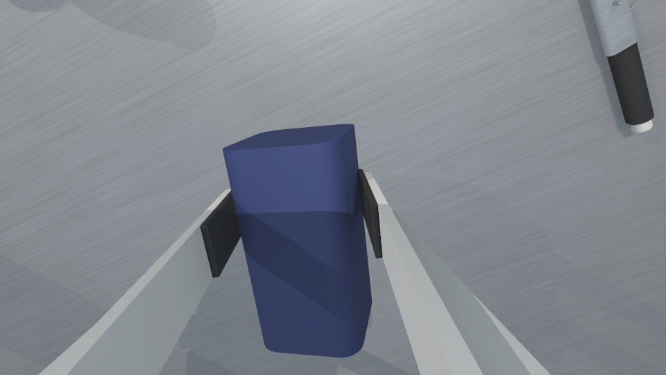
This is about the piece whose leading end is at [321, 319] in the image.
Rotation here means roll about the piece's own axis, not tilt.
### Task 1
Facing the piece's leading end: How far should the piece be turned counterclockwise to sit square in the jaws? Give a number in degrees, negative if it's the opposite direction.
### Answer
-14.6
